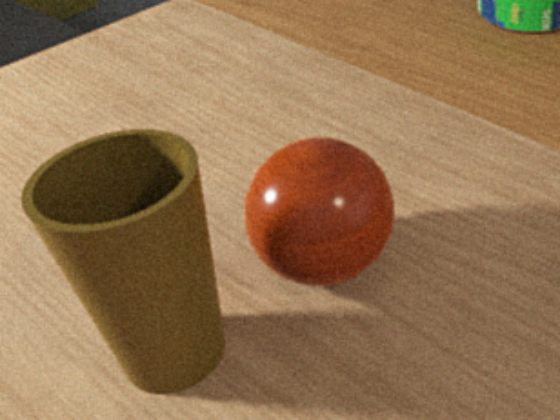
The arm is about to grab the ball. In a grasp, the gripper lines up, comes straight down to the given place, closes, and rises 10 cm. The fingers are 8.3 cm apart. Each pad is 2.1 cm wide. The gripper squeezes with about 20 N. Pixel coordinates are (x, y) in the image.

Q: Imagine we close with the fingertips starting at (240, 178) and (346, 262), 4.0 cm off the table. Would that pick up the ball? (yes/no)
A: yes
